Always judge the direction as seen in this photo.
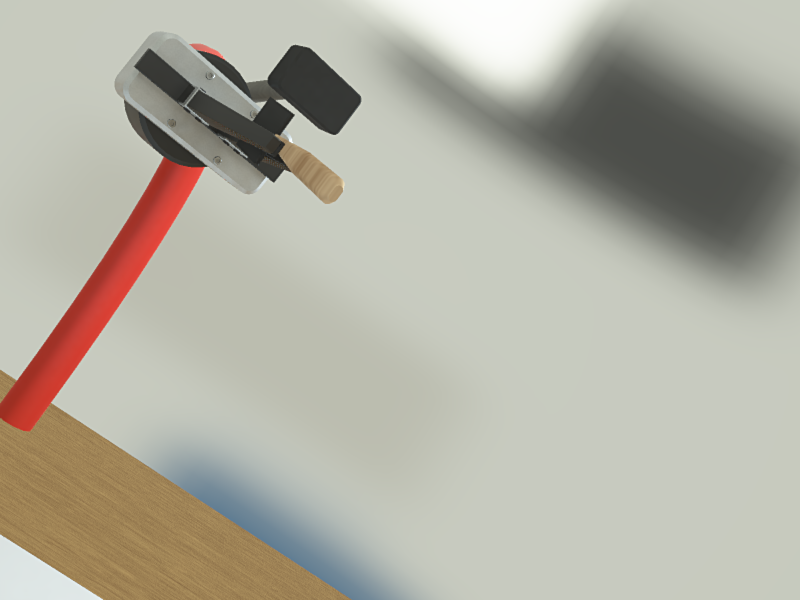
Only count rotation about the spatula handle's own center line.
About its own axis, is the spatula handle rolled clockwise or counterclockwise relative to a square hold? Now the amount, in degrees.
Counterclockwise, 4°
